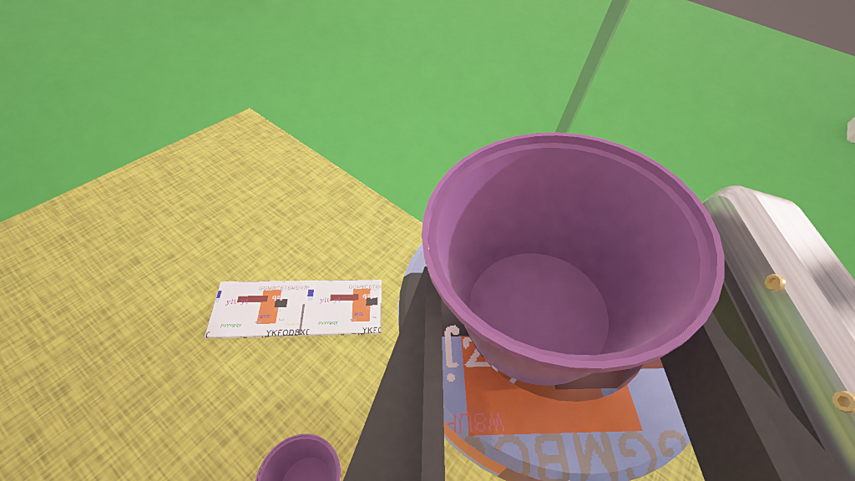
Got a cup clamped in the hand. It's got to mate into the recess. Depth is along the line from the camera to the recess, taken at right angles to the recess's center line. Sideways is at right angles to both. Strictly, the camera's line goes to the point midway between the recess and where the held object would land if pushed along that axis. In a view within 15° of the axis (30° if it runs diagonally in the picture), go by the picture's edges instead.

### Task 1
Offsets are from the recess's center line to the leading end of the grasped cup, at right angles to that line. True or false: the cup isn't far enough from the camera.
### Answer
True
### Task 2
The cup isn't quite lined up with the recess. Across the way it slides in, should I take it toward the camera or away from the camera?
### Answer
away
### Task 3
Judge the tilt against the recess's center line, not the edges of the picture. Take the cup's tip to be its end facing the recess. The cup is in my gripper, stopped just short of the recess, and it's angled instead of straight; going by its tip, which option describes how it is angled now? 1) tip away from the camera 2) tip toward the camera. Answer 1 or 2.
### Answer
1
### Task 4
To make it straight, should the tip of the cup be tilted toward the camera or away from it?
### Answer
The tip should be tilted 5° toward the camera.
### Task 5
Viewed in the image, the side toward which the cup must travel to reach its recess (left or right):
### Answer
Right
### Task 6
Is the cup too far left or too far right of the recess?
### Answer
left
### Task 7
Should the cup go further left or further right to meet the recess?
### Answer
right
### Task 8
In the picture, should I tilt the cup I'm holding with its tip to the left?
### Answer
Yes
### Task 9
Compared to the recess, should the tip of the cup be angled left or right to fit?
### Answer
Left.
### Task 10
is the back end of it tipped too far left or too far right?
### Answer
left
